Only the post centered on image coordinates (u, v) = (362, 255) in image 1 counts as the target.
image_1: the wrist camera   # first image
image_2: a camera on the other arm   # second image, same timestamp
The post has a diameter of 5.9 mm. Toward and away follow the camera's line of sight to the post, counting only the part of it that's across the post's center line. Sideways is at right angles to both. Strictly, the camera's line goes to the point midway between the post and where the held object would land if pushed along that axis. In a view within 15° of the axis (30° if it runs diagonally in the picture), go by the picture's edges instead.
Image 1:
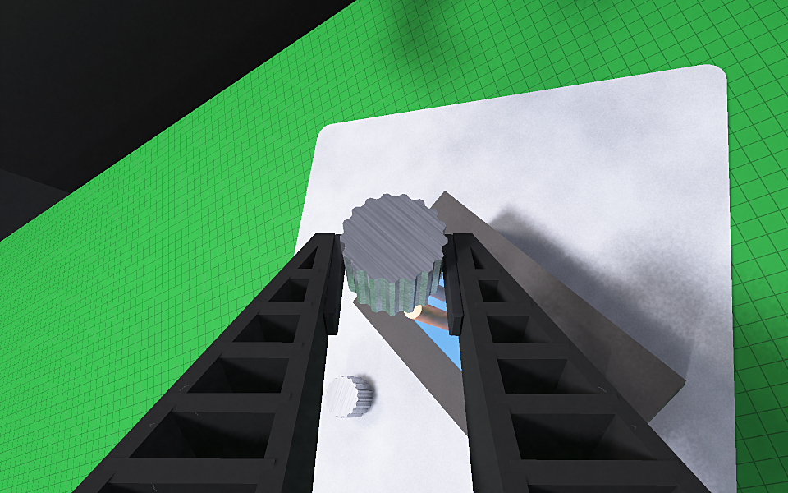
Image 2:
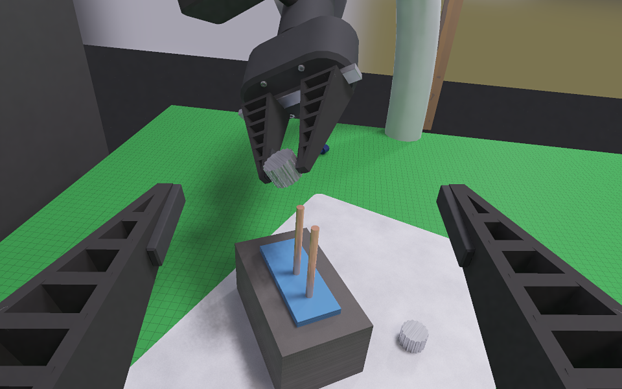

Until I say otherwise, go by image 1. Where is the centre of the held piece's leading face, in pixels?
[393, 271]

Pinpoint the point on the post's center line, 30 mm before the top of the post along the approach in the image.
[302, 227]

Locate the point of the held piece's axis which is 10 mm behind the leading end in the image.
[393, 249]

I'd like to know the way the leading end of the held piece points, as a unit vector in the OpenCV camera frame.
[0.00, 0.54, 0.84]

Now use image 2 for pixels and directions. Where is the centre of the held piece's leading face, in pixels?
[289, 176]

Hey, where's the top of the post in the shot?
[315, 227]

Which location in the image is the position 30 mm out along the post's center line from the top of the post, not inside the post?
[318, 190]

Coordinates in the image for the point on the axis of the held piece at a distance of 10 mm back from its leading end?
[282, 165]

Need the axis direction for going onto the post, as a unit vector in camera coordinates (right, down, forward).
[-0.07, 0.84, 0.54]

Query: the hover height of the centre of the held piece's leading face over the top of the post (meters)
0.0257

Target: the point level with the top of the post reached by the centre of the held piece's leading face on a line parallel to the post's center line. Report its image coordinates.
[288, 207]

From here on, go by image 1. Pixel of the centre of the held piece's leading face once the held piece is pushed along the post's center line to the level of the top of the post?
[437, 292]

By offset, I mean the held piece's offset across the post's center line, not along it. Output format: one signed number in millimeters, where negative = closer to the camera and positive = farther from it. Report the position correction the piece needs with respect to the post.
29.9

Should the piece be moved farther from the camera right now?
Yes

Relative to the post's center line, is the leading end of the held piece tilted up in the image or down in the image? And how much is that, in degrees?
27 degrees down

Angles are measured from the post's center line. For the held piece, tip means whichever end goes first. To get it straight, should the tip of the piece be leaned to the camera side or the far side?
Lean it 19° to the camera side.
